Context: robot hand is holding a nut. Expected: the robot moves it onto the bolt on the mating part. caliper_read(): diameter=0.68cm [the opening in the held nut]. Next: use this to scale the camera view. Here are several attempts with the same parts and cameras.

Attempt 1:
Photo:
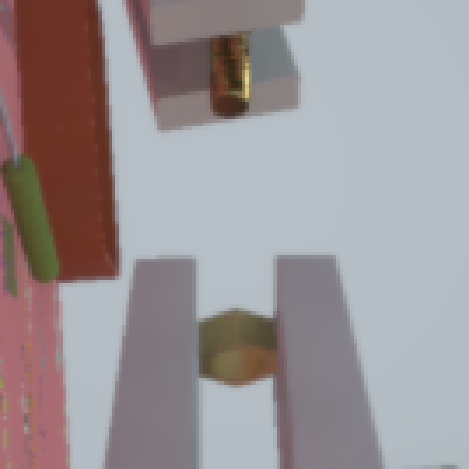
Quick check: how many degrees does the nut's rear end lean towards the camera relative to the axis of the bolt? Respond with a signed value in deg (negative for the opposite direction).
0

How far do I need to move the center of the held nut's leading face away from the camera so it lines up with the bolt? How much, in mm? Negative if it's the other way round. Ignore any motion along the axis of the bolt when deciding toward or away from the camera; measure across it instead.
0.0

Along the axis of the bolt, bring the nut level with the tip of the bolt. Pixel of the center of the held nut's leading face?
[230, 106]

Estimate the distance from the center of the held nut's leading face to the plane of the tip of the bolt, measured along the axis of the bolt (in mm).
38.6 mm

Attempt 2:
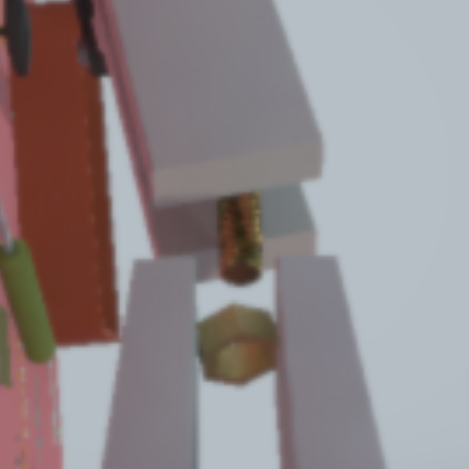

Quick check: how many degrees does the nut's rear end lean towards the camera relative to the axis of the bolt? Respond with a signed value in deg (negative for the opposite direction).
6

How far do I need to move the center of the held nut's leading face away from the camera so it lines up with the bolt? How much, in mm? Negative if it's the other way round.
-0.1

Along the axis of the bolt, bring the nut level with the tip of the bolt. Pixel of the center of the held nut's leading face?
[231, 275]

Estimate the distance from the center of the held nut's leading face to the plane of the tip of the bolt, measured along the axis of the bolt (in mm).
8.3 mm

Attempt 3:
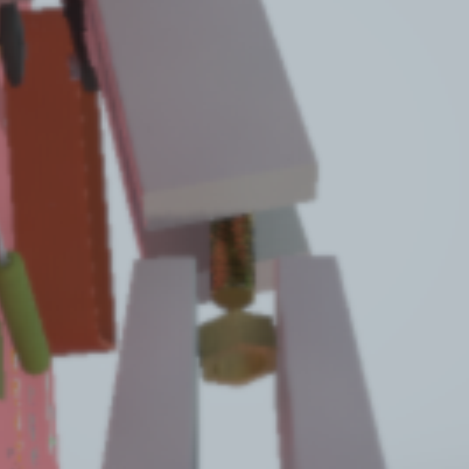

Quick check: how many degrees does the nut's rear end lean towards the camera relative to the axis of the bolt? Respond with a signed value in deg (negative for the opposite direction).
-2

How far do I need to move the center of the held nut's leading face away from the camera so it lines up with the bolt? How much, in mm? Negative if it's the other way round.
-1.5

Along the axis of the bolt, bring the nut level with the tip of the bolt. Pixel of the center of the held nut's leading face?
[233, 306]

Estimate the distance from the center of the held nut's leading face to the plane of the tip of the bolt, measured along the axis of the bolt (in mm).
3.8 mm

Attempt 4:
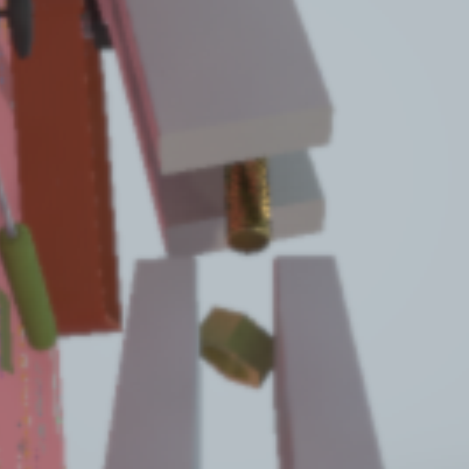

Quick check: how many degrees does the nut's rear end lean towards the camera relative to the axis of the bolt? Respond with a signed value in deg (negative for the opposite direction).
-9

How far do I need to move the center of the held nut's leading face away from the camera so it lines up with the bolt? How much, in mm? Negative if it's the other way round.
-5.5

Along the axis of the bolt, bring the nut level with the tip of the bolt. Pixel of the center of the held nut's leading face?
[245, 267]

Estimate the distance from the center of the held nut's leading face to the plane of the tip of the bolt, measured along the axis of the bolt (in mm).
10.0 mm

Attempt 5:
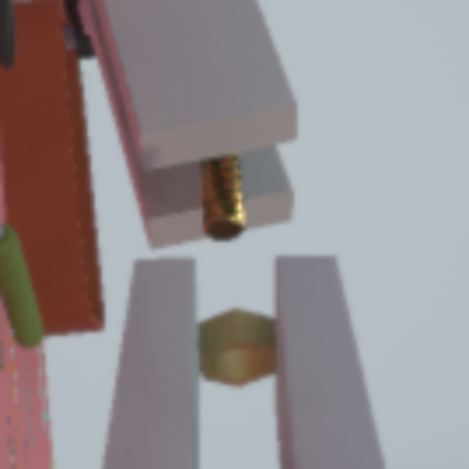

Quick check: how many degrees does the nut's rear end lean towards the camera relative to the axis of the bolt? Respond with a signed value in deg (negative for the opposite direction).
0

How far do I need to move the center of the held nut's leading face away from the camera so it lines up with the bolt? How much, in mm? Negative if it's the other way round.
7.5

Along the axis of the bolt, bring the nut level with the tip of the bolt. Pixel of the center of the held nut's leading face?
[227, 197]

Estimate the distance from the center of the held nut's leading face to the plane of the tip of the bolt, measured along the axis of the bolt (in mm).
21.8 mm

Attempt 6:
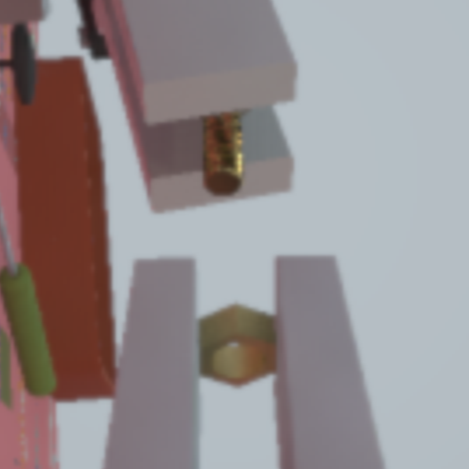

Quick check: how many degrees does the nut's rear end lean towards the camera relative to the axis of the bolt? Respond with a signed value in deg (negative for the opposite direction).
0

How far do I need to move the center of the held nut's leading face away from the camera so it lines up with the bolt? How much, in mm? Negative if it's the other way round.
3.8

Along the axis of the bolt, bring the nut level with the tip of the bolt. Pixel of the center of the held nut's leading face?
[230, 164]

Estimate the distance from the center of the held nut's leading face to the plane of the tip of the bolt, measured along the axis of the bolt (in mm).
30.1 mm

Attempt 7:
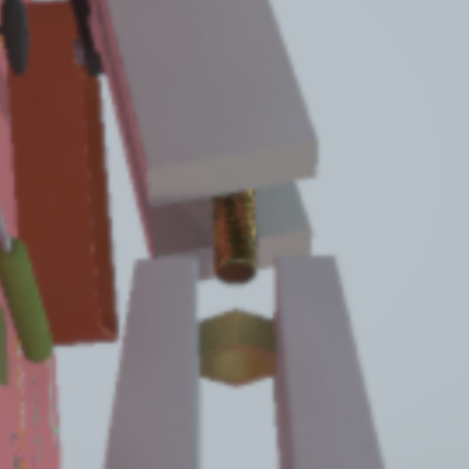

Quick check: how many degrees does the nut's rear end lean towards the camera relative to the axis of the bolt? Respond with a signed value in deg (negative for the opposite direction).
0

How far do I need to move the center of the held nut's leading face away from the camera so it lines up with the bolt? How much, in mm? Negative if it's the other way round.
-0.2

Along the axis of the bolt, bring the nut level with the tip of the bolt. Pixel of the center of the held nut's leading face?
[234, 274]

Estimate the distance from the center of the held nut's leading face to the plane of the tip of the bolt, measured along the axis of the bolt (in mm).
8.6 mm

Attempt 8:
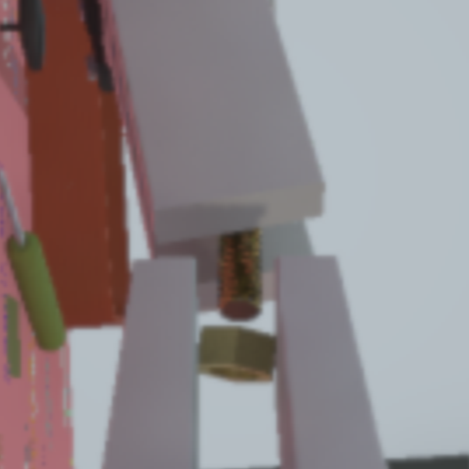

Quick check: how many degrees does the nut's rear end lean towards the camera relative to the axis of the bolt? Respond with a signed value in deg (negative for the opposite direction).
-18

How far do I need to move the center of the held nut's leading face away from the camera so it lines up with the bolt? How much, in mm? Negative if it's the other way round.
3.8

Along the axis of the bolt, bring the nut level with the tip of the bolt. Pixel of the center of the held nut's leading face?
[239, 296]

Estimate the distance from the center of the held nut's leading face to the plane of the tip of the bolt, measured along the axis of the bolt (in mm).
5.8 mm
